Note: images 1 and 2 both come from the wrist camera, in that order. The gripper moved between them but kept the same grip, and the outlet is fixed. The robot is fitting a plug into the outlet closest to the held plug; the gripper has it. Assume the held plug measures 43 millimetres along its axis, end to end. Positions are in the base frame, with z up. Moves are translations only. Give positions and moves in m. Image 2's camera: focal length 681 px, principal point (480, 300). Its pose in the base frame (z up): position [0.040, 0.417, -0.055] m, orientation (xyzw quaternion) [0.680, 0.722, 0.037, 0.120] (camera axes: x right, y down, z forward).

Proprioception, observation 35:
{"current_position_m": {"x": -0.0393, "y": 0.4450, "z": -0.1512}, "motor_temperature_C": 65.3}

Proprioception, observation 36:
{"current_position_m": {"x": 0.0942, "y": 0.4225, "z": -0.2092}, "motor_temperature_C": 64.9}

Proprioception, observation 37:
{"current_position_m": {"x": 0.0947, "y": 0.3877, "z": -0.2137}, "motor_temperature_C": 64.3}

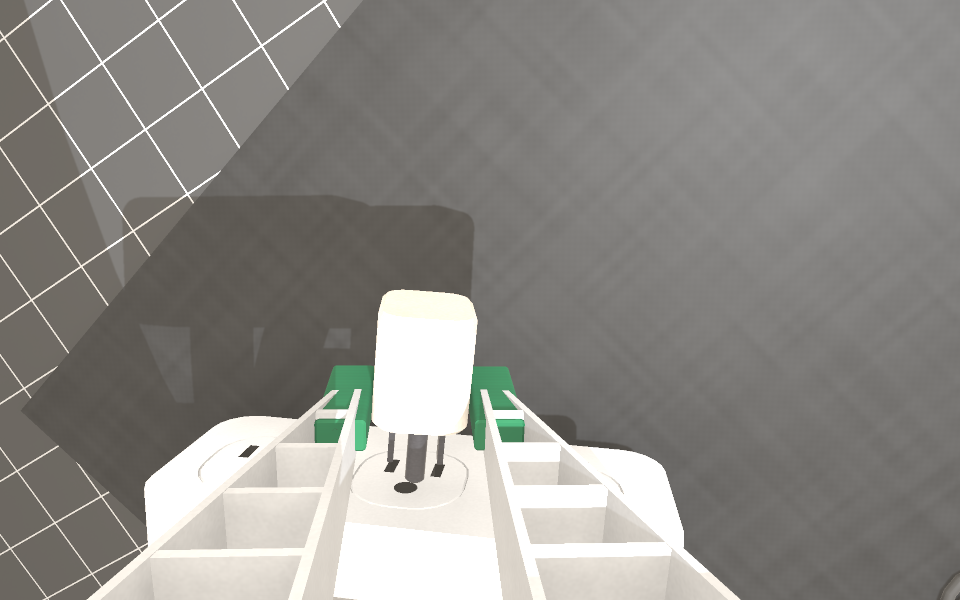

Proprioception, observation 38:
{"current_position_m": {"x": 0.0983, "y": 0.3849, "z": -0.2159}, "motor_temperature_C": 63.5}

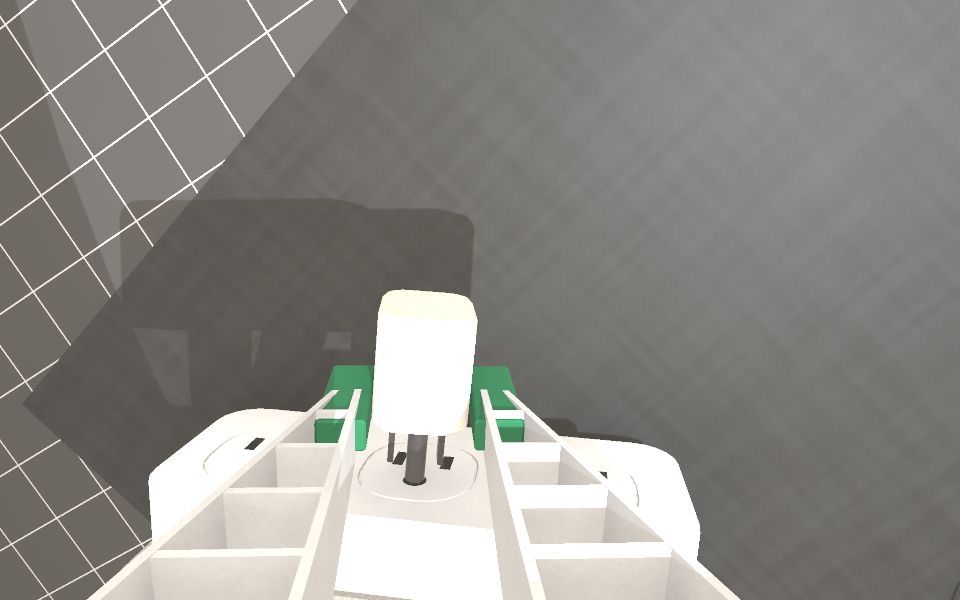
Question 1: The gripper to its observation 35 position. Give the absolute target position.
{"x": -0.0393, "y": 0.4450, "z": -0.1512}

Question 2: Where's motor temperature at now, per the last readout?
63.5 C

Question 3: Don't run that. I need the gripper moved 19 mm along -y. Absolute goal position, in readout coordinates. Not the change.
{"x": 0.0983, "y": 0.3659, "z": -0.2159}
